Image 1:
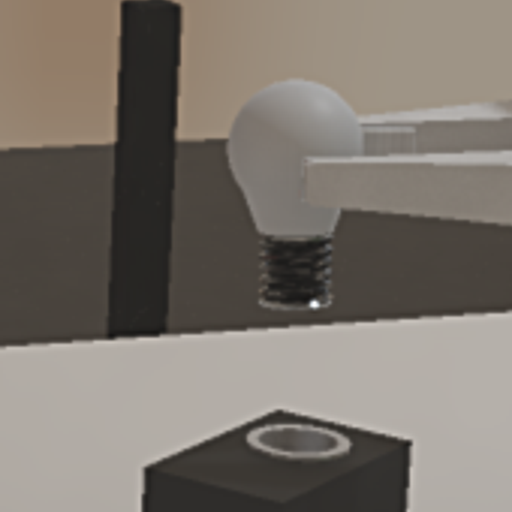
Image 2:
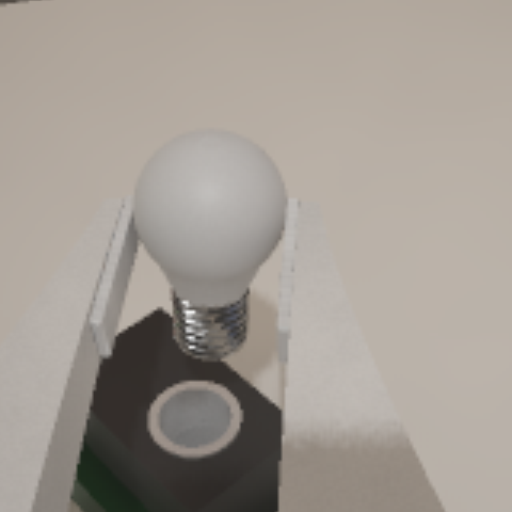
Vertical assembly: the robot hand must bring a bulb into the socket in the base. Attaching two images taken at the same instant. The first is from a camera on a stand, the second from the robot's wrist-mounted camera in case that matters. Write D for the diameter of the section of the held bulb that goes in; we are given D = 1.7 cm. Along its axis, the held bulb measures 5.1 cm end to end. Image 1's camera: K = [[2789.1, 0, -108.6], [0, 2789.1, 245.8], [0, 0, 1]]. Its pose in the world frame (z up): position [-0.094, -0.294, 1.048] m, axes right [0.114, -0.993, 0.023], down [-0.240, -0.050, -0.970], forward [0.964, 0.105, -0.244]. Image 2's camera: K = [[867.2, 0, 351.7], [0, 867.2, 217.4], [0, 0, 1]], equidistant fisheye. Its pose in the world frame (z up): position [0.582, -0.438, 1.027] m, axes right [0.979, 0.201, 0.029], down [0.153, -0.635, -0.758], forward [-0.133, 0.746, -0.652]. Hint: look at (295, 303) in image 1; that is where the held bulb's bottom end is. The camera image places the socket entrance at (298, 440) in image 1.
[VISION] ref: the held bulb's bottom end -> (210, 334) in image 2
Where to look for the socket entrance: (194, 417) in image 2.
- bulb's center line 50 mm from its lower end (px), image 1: (295, 86)
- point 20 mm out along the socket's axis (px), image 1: (303, 356)
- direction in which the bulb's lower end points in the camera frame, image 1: [0.03, 0.98, 0.17]
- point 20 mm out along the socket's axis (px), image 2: (185, 366)
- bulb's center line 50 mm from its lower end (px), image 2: (210, 147)
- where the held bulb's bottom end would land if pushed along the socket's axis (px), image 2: (221, 415)
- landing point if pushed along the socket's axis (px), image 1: (288, 431)

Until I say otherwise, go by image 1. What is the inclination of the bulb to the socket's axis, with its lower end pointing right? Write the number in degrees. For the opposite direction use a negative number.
3

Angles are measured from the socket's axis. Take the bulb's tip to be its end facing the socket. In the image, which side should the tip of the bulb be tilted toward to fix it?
Left

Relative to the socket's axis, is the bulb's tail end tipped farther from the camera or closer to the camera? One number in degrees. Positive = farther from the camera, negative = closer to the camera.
4

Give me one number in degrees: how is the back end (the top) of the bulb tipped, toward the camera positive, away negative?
-4°

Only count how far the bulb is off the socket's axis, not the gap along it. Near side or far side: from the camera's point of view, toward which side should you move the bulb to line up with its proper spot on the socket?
Near side

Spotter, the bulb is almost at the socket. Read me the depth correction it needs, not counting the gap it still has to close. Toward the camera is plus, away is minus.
+6.4 mm
